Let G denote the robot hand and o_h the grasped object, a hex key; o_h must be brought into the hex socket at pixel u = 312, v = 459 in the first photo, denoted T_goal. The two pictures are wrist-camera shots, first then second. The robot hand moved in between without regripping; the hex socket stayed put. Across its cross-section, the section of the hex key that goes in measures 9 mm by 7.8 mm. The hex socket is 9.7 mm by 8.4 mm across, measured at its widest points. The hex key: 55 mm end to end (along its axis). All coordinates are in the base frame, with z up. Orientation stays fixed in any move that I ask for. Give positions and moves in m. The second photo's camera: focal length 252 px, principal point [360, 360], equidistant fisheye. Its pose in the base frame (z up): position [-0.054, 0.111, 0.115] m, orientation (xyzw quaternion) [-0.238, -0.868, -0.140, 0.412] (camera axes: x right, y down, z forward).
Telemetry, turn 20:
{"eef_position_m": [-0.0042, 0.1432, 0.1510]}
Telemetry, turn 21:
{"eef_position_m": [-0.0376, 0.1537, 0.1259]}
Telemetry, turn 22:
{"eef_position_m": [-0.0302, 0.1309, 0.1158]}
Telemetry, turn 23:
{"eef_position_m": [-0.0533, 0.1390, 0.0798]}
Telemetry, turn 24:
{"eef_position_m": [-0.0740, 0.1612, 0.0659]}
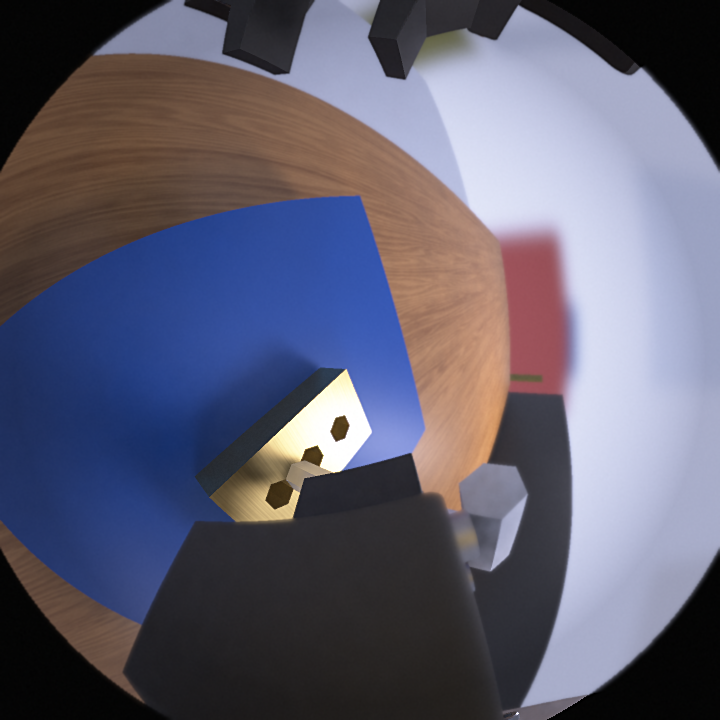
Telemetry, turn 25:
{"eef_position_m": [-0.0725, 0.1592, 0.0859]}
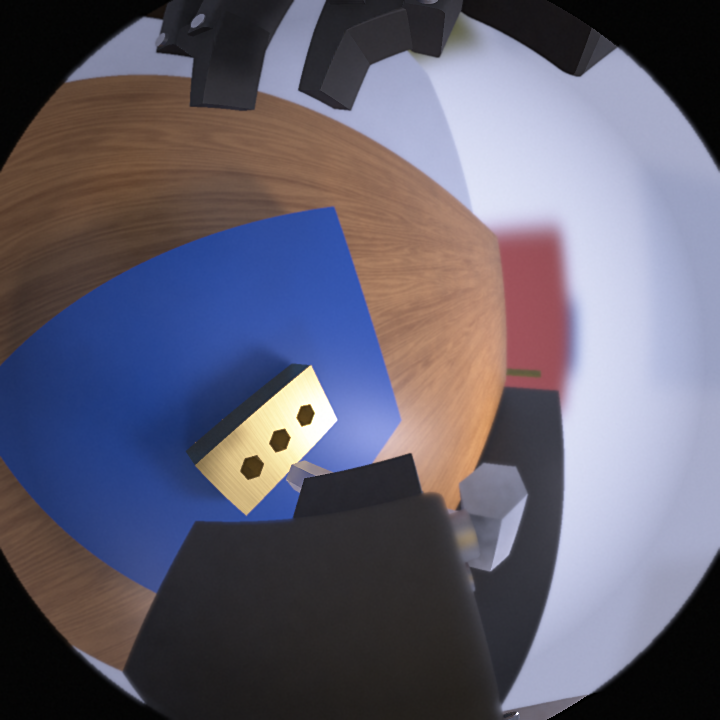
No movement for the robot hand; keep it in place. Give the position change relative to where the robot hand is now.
[0.0000, 0.0000, 0.0000]
